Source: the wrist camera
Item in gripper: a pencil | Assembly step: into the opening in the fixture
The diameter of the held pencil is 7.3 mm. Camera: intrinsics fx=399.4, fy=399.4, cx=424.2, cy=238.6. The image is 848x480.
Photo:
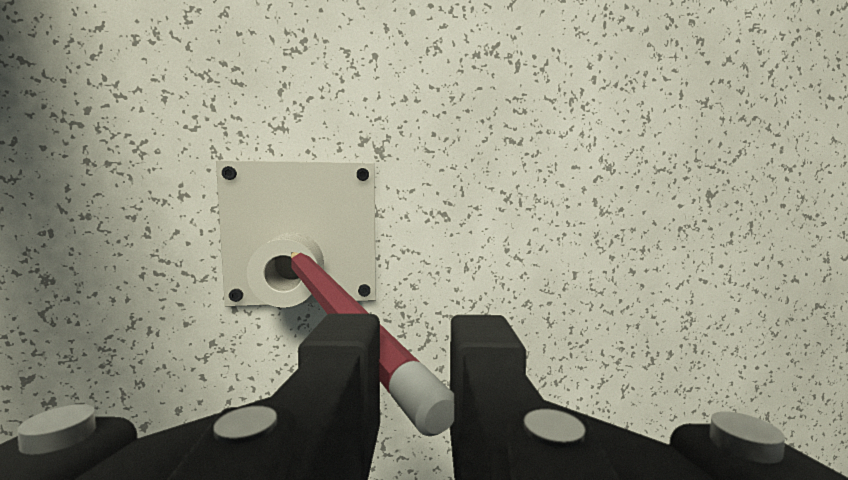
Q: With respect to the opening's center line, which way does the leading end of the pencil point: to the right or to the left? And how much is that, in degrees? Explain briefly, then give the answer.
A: Leading end at [292, 252]
50 mm back along its center line: [325, 290]
If it were straight, that would be at [262, 282]
The difference has a component of 61.4 px to the right
At about 3.82 px/mm, that's 61.4 / 3.82 = 16.1 mm
Its rear end leans asin(16.1 / 50) = 19° that way, so its leading end points to the left
Answer: left, 19 deg
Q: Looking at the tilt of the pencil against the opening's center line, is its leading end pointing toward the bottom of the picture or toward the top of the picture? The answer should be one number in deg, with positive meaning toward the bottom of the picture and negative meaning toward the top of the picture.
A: -4
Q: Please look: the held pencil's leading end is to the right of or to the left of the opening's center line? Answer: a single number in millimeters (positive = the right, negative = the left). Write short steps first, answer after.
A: Leading end at [292, 252], opening at [283, 273]
Gap along the axis ≈ 6.2 mm
Pushed straight in, it lands at [294, 250]
Its miss has a component of 12.2 px to the right
Scale that way ≈ 2.59 px/mm
Offset = 12.2 / 2.59 = 4.7 mm
Answer: 4.7
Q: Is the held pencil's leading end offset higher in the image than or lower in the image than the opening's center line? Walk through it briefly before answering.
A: Leading end at [292, 252], opening at [283, 273]
Gap along the axis ≈ 6.2 mm
Pushed straight in, it lands at [294, 250]
Its miss has a component of 23.2 px toward the top of the picture
Scale that way ≈ 2.44 px/mm
Offset = 23.2 / 2.44 = 9.5 mm
Answer: higher
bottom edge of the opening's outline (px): [284, 291]
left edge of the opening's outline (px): [264, 274]
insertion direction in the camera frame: [-0.17, -0.13, 0.98]
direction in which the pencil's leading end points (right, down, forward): [-0.48, -0.18, 0.86]
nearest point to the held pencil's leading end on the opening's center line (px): [280, 277]
